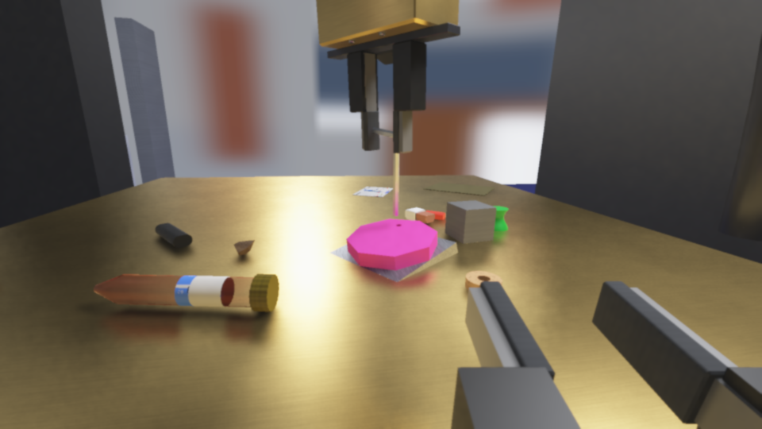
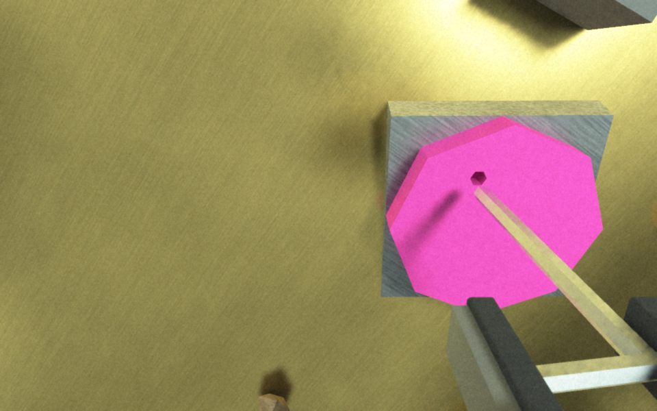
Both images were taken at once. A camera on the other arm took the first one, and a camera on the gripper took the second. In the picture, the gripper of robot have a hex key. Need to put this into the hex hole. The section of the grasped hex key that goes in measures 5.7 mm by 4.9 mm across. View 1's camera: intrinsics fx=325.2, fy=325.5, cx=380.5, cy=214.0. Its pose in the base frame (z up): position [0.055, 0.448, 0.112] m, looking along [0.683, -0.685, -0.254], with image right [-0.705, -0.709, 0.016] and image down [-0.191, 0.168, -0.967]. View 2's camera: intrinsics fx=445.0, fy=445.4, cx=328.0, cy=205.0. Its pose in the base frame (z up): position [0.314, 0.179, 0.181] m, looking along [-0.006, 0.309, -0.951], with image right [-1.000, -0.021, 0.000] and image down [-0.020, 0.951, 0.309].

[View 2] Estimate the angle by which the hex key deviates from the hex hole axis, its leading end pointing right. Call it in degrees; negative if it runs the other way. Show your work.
Leading end at [480, 192]
50 mm back along its center line: [566, 280]
If it were straight, that would be at [542, 273]
The difference has a component of 27.2 px right
At about 3.98 px/mm, that's 27.2 / 3.98 = 6.8 mm
Its tail end leans asin(6.8 / 50) = 8° that way, so its leading end points left
So: -8
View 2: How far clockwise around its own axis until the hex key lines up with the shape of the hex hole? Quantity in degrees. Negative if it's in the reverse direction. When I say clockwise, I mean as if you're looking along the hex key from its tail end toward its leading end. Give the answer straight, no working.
0
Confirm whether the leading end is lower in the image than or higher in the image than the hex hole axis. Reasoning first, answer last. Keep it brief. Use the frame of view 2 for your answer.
Leading end at [480, 192], hex hole at [478, 178]
Gap along the axis ≈ 10.6 mm
Pushed straight in, it lands at [471, 180]
Its miss has a component of 2.3 px down in the image
Scale that way ≈ 2.52 px/mm
Offset = 2.3 / 2.52 = 0.9 mm
So: Lower
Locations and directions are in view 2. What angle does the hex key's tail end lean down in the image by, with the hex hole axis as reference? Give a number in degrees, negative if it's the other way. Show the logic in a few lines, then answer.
Leading end at [480, 192]
50 mm back along its center line: [566, 280]
If it were straight, that would be at [542, 273]
The difference has a component of 8.4 px down in the image
At about 3.43 px/mm, that's 8.4 / 3.43 = 2.4 mm
Its tail end leans asin(2.4 / 50) = 3° that way, so its leading end points up in the image
So: 3
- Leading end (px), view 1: [395, 215]
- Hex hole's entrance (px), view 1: [398, 225]
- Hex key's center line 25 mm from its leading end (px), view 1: [395, 191]
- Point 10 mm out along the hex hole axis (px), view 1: [398, 215]
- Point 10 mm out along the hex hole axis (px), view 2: [487, 189]
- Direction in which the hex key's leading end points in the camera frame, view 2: [-0.14, -0.47, 0.87]
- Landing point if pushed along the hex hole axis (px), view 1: [396, 225]
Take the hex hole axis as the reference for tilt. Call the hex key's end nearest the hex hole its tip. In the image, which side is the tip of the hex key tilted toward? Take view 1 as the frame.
Left
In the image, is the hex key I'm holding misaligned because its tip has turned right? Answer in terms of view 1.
No
